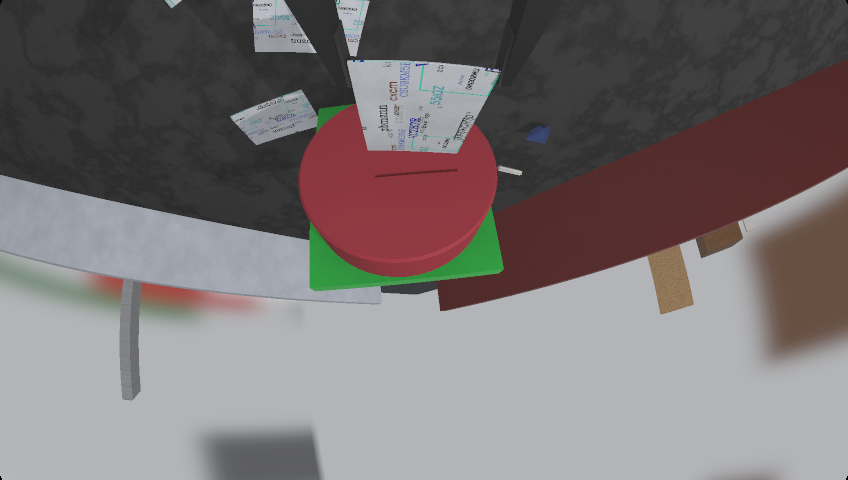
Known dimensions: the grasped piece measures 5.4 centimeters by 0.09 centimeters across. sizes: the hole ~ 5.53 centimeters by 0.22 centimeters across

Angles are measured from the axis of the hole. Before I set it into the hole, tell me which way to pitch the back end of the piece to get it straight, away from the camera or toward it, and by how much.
Away from the camera by 15°
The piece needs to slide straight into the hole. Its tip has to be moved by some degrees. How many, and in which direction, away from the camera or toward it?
15 degrees, toward the camera.
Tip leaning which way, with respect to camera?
Away from the camera.
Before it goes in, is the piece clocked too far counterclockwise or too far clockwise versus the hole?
clockwise
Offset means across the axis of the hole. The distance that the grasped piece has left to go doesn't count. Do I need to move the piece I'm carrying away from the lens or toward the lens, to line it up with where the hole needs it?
I need to move it toward the lens.
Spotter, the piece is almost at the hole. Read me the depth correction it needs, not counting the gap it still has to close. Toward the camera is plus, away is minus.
+1.5 mm
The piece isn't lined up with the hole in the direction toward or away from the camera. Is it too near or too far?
Too far
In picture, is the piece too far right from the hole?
No
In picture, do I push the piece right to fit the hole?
Yes
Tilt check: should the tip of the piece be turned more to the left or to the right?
right
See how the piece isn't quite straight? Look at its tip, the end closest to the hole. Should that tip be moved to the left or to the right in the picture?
Right
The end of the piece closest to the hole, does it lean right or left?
It leans left.
